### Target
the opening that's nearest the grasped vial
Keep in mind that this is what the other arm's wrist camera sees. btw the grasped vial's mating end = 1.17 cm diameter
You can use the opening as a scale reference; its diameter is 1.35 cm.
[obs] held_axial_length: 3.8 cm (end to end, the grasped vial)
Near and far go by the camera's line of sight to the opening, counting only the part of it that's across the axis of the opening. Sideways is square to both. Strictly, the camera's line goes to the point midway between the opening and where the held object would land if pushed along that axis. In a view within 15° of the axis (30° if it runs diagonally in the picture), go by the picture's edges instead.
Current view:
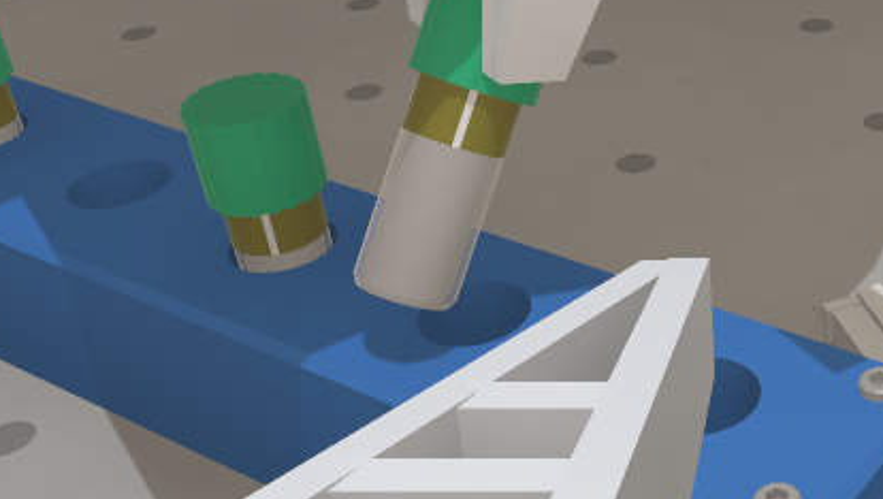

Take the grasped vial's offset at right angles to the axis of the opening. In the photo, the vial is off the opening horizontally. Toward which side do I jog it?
The right side

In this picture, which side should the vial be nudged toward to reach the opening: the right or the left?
It should be nudged toward the right.

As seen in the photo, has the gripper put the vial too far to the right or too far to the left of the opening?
It has put it too far to the left.

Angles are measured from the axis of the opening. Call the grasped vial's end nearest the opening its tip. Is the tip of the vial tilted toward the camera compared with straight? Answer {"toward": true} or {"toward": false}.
{"toward": true}

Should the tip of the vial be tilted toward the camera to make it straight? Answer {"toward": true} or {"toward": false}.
{"toward": false}

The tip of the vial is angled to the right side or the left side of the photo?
It is angled to the left side.

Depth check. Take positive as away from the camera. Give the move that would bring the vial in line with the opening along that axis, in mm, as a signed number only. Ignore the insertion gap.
+4.4

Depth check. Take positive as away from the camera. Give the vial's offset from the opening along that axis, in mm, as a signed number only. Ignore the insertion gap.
-4.4
